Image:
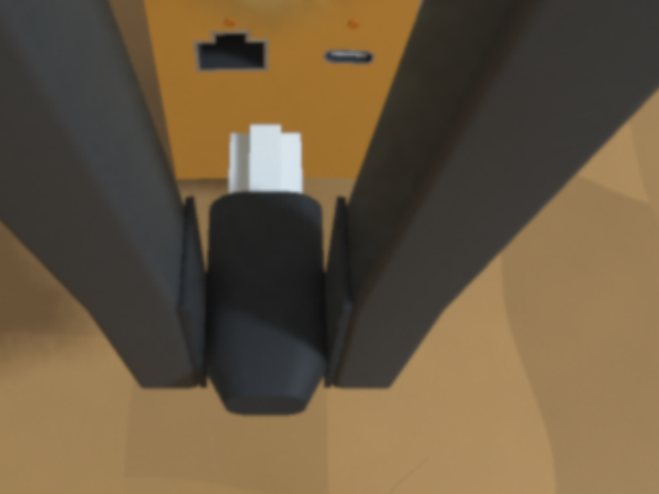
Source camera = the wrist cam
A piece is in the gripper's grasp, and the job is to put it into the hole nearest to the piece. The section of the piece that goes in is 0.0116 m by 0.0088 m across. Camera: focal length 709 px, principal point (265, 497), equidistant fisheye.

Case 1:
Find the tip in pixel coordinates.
(265, 144)
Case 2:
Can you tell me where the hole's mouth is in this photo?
(231, 55)
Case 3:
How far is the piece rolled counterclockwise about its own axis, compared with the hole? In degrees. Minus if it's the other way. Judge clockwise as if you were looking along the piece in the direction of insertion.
0
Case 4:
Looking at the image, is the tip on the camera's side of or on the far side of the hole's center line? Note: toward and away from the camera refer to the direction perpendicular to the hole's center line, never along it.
Far side
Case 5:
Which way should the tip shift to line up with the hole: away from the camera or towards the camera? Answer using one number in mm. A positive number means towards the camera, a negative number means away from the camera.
2.9
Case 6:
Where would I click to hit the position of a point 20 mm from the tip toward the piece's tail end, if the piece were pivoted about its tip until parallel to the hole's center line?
(266, 239)
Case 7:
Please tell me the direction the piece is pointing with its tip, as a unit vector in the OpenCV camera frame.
[0.00, -0.98, 0.19]
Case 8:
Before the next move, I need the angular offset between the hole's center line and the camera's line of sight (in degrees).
44
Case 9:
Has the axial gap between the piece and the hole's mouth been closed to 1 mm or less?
No
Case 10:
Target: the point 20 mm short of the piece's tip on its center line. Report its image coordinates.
(265, 239)
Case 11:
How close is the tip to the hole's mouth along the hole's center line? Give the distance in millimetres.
19.8 mm
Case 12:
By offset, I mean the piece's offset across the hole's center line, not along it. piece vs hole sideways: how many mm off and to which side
6.2 mm, right
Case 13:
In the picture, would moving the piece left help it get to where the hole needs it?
Yes
